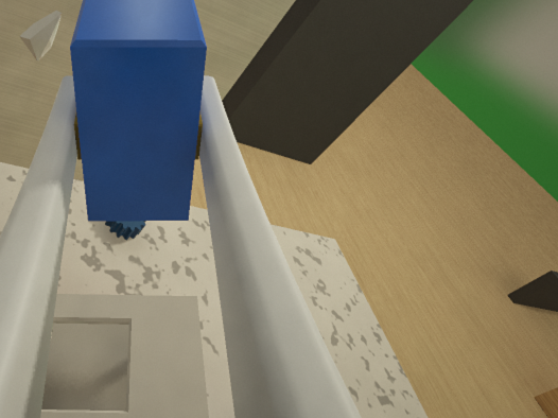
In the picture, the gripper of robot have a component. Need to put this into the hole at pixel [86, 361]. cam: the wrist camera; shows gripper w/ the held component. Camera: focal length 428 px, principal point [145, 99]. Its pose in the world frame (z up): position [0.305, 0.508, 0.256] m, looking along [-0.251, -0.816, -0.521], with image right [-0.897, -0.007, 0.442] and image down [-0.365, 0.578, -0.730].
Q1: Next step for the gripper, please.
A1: Shift the component 21.6 mm left and 21.3 mm to the near side. Then push it straight in.
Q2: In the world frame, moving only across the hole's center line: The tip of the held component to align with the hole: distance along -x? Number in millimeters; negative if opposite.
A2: -17.1
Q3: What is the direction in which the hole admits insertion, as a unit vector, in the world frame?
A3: [-0.43, 0.00, -0.90]
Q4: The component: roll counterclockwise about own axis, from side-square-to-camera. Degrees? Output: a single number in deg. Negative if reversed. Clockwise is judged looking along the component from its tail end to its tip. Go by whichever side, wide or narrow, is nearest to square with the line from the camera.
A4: 0
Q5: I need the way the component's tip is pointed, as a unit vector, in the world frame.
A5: [-0.43, 0.00, -0.90]
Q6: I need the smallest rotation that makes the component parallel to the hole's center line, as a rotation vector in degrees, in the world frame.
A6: [0, 0, 0]
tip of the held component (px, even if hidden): [138, 186]
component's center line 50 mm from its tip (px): [138, 55]
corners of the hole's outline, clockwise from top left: [53, 319], [129, 320], [125, 409], [36, 408]
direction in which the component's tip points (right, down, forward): [-0.01, 0.81, 0.58]
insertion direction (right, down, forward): [-0.02, 0.82, 0.58]
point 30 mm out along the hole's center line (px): [81, 321]
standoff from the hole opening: 72.0 mm
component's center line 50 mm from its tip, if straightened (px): [140, 55]
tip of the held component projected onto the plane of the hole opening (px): [136, 302]
